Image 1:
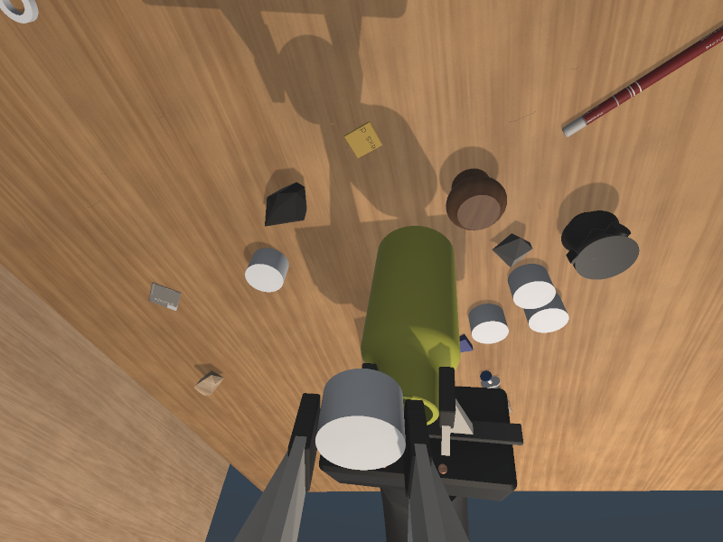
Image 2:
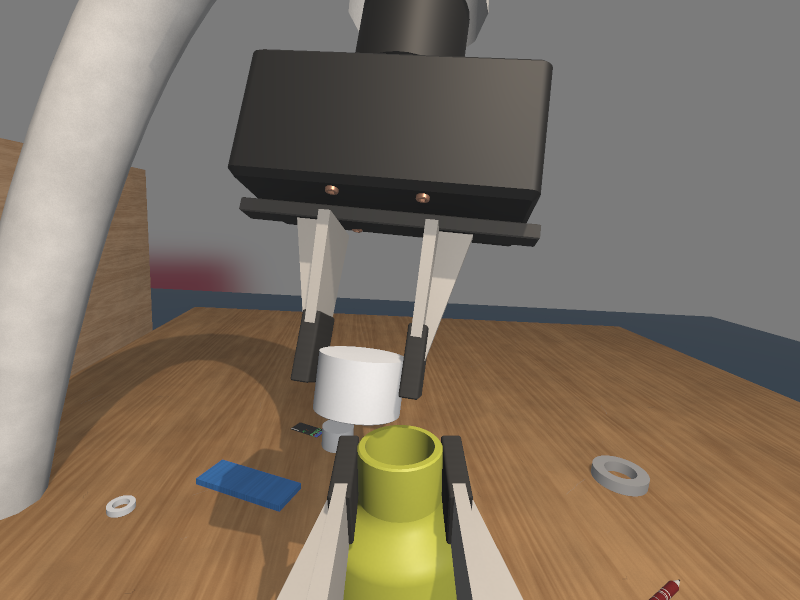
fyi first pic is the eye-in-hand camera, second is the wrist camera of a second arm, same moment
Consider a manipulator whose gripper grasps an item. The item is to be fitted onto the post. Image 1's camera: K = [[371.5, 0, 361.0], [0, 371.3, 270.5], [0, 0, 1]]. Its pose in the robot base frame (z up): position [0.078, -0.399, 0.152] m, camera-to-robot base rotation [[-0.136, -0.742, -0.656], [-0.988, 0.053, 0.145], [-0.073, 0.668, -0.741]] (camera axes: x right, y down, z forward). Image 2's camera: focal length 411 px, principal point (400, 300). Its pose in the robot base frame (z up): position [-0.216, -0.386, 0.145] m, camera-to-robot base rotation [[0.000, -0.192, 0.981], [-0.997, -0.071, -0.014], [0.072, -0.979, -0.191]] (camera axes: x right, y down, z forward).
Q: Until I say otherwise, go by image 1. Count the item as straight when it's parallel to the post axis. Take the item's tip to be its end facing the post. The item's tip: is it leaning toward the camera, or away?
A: away
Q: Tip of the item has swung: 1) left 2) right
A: 1
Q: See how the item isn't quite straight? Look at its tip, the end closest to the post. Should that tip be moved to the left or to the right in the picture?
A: Right
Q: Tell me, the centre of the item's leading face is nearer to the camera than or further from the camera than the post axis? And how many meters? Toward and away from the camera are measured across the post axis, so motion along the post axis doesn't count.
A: 0.0163 m nearer
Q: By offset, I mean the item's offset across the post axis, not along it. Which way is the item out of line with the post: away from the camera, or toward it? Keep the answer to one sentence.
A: It is out of line toward the camera.
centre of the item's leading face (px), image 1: (362, 395)
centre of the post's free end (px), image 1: (405, 412)
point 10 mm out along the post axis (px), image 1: (404, 434)
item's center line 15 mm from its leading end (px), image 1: (361, 427)
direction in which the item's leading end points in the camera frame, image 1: [0.05, -0.53, 0.85]
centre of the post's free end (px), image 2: (399, 444)
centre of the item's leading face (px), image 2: (356, 410)
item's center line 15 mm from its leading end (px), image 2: (361, 372)
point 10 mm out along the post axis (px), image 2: (399, 418)
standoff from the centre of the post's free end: 0.0036 m
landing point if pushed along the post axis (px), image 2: (356, 419)
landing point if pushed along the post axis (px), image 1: (364, 388)
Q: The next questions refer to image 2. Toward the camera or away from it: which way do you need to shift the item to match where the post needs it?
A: Toward
